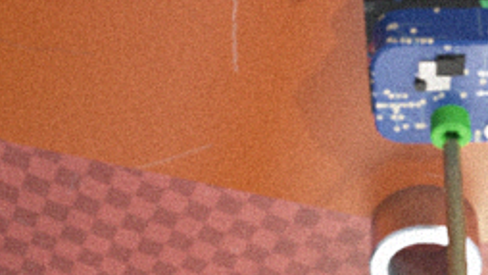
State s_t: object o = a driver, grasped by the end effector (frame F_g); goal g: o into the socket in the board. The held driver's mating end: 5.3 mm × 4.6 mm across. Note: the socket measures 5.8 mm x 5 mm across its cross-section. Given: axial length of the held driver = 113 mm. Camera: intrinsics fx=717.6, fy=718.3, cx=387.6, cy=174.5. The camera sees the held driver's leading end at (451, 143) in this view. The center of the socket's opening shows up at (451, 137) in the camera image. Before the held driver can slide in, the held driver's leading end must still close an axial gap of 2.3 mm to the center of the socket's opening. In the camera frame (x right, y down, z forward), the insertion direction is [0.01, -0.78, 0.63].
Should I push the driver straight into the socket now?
Yes. It's lined up and straight, so push it straight in.
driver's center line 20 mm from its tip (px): (454, 199)
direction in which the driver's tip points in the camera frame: [0.01, -0.78, 0.63]
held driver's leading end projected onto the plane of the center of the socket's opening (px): (451, 137)
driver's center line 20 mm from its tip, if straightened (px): (454, 199)
